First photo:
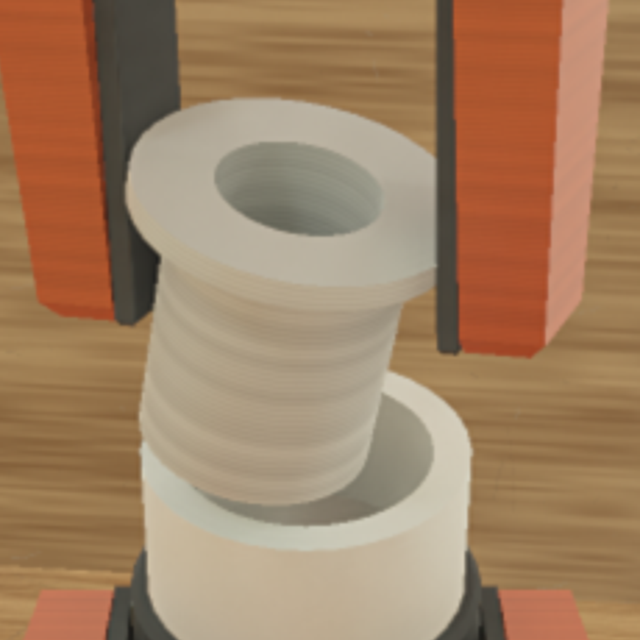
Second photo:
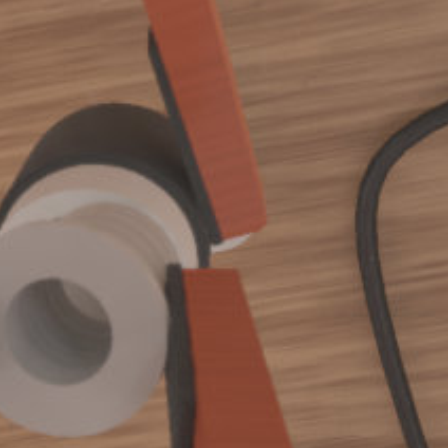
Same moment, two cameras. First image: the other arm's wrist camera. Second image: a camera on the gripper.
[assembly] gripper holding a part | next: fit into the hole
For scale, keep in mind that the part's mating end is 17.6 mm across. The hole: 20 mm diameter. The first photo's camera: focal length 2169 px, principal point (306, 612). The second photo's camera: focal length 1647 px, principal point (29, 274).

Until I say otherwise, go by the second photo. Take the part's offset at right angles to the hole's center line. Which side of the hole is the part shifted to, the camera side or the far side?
The camera side, 4.2 mm.
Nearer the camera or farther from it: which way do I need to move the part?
Farther from it.
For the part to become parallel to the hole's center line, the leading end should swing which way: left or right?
Left
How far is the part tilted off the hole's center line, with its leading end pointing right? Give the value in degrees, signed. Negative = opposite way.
9
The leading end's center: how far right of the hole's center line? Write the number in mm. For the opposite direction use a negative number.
1.9
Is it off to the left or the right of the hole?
right
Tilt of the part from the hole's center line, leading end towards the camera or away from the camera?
Towards
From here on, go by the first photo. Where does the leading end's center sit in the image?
(254, 429)
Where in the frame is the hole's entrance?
(306, 448)
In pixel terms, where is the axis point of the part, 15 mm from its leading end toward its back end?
(285, 265)
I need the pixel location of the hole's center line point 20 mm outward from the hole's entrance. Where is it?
(306, 222)
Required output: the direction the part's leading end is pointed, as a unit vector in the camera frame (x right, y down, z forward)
[-0.16, 0.73, 0.67]
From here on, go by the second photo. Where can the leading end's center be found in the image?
(109, 274)
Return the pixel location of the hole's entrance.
(86, 292)
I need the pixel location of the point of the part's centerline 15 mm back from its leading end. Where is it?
(74, 313)
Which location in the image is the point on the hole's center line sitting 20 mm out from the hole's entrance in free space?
(68, 348)
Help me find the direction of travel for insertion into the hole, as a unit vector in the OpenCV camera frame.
[0.13, -0.29, 0.95]
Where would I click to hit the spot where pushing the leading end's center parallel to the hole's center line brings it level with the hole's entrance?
(111, 266)
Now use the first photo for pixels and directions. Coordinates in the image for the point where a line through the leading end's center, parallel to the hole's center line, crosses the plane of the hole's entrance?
(255, 466)
